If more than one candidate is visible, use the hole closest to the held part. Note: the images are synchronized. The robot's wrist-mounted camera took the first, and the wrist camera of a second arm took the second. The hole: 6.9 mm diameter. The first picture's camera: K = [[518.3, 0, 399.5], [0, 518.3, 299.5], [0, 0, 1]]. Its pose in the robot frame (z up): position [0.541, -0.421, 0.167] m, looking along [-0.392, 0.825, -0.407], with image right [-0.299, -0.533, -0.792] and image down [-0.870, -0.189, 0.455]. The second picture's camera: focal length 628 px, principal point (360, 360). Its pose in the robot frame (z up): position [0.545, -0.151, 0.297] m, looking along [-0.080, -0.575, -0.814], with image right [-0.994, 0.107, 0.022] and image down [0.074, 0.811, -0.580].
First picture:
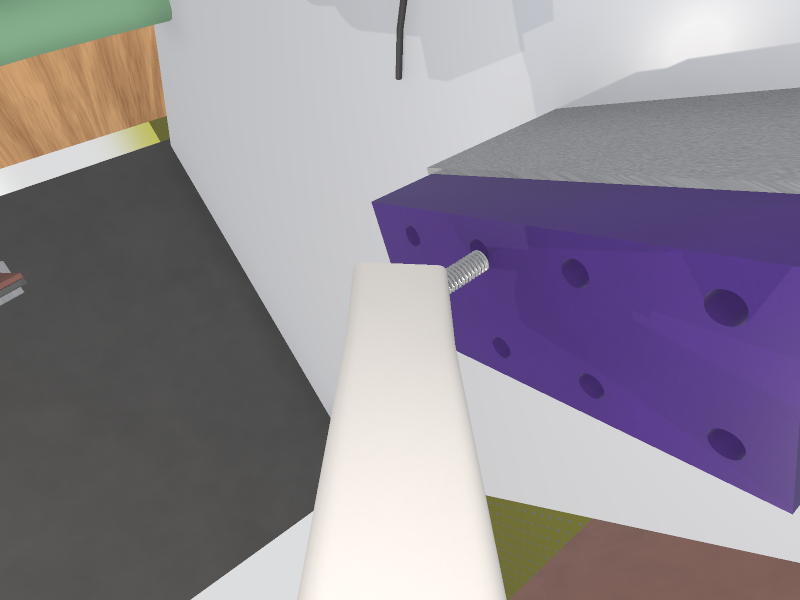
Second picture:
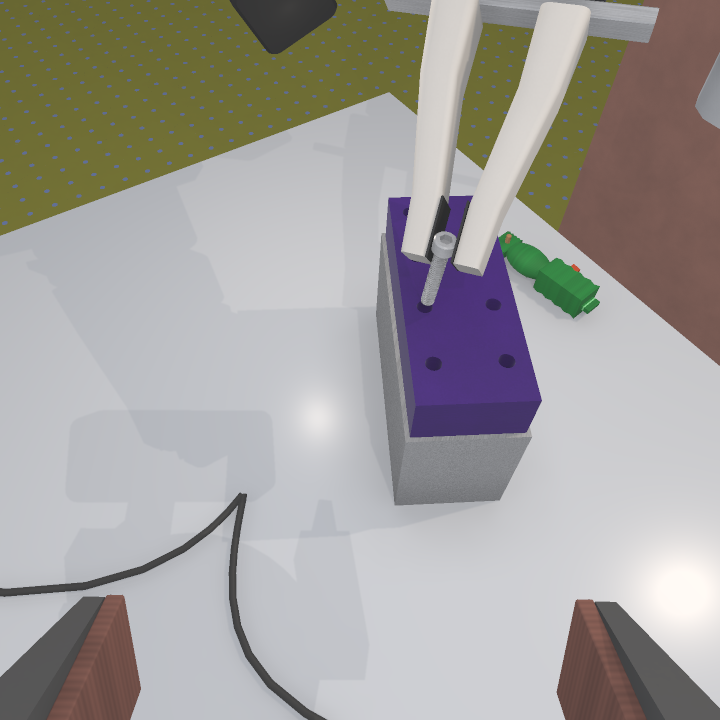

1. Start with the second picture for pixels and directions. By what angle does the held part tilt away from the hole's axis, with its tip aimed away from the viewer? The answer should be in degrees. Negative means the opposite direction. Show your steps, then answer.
If it were straight, the held part would be seen about 41° from end-on
It's seen about 40° from end-on
Its rear end leans 41 - 40 = 1° toward the viewer, so its tip points away from the viewer
Answer: 1

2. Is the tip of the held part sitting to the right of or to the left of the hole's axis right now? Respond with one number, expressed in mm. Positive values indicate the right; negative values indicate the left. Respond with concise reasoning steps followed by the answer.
Tip at (427, 300), hole at (424, 306)
Gap along the axis ≈ 1.5 mm
Pushed straight in, it lands at (427, 302)
Its miss has a component of 1.7 px to the right
Scale that way ≈ 2.34 px/mm
Offset = 1.7 / 2.34 = 0.7 mm
Answer: 0.7

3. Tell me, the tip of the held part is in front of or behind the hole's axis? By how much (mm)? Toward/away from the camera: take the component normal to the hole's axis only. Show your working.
The second picture: tip at (427, 300), hole at (424, 306)
The first picture: tip at (481, 259), hole at (479, 251)
Let g be the gap along the axis, d the offset away from the second picture's camera, and s the offset to the right in the second picture
s ≈ 0.7 mm
In the second picture it looks 2.8 mm out along the axis: 0.65 g + 0.76 d = 2.8
In the first picture it looks 0.5 mm out along the axis: 0.83 g - 0.42 d + 0.37 s = 0.5
Solving: g = 1.5 mm, d = 2.4 mm
Answer: 2.4 mm behind

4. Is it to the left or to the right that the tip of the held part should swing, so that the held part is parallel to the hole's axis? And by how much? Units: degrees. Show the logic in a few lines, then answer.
Tip at (427, 300)
30 mm back along its center line: (442, 252)
If it were straight, that would be at (435, 249)
The difference has a component of 6.6 px to the right
At about 2.59 px/mm, that's 6.6 / 2.59 = 2.5 mm
Its rear end leans asin(2.5 / 30) = 5° that way, so its tip points to the left
Answer: 5° right
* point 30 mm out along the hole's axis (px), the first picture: (384, 305)
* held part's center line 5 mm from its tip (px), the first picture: (466, 269)
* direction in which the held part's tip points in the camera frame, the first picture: [0.80, -0.50, 0.33]
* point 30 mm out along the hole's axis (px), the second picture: (432, 256)
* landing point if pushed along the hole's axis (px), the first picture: (485, 257)
